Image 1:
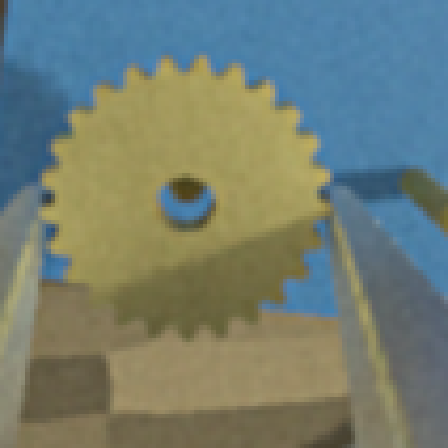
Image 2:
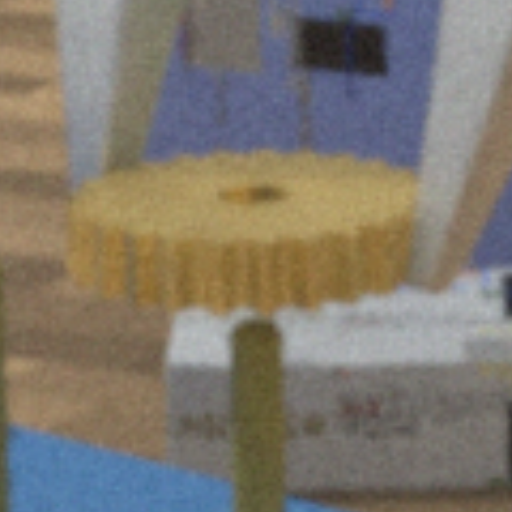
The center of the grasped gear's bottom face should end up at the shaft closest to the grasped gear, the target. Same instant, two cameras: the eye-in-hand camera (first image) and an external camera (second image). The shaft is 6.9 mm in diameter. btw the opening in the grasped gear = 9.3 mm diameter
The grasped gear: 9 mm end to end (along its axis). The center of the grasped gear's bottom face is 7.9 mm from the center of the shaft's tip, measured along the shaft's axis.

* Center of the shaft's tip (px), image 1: [187, 185]
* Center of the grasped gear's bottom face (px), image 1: [185, 192]
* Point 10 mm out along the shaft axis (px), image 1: [186, 197]
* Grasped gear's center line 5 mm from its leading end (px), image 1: [185, 199]
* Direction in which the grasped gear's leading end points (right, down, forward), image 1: [0.00, -0.14, 0.99]
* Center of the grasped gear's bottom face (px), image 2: [254, 263]
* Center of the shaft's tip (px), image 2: [256, 322]
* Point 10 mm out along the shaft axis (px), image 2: [254, 246]
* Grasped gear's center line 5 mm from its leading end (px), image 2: [253, 224]
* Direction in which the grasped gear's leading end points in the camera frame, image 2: [-0.01, 0.98, 0.20]
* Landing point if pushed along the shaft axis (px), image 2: [255, 323]
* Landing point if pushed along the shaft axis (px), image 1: [186, 183]
